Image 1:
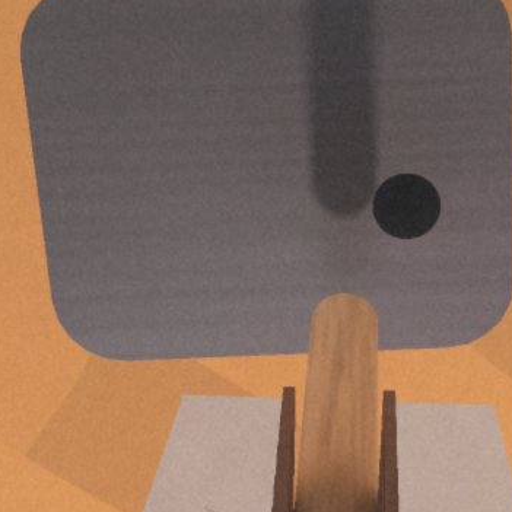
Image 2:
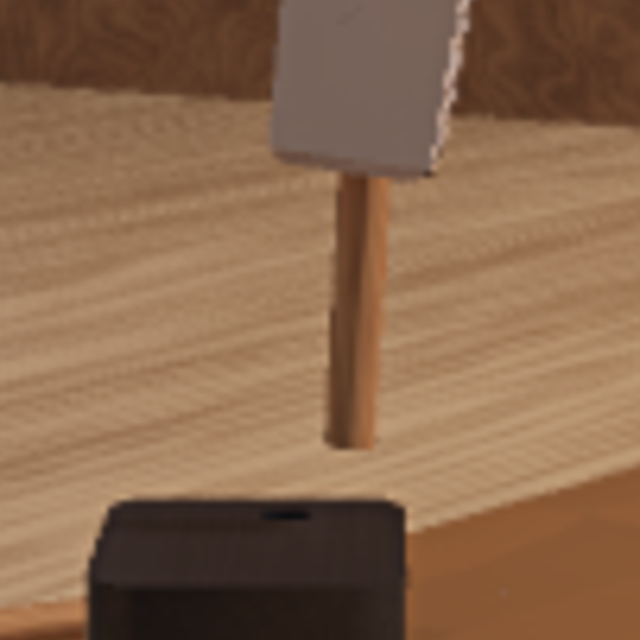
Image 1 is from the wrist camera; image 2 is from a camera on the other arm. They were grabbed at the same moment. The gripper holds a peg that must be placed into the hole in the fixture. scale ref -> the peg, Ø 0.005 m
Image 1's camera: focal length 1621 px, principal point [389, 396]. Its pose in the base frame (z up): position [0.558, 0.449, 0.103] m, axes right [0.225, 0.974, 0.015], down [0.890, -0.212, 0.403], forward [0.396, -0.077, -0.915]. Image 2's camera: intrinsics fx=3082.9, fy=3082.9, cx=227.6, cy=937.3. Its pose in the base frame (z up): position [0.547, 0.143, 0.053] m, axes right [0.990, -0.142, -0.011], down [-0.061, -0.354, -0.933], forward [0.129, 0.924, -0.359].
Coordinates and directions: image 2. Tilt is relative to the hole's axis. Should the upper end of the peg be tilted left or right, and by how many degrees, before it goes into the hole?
Left, 3.0 degrees
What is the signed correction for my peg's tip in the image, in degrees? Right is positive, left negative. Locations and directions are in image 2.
3.0°
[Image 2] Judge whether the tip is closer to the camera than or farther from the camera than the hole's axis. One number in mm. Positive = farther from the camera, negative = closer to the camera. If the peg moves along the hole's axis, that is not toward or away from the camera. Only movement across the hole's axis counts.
-5
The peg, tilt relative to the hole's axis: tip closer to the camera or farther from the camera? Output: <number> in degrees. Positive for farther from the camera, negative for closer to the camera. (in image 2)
0.7
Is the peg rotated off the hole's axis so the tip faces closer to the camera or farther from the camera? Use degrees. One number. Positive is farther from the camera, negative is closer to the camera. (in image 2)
0.7
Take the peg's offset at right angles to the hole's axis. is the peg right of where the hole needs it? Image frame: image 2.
yes
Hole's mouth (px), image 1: [406, 206]
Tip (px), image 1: [344, 324]
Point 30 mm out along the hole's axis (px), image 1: [418, 351]
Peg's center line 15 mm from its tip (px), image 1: [340, 416]
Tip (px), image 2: [349, 444]
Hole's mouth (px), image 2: [285, 514]
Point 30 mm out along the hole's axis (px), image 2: [284, 211]
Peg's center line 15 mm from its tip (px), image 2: [358, 291]
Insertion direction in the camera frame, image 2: [0.01, 0.93, 0.36]
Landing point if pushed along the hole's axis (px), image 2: [349, 526]
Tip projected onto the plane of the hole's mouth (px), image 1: [345, 286]
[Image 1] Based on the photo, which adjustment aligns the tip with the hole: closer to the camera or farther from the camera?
Closer
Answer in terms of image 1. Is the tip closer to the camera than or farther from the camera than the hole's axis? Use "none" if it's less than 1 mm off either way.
Farther
